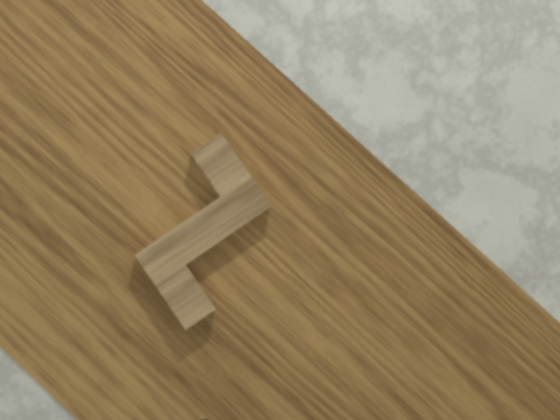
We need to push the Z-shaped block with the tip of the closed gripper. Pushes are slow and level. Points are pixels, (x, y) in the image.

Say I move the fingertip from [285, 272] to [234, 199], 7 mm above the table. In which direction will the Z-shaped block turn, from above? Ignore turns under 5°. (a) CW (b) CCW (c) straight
b
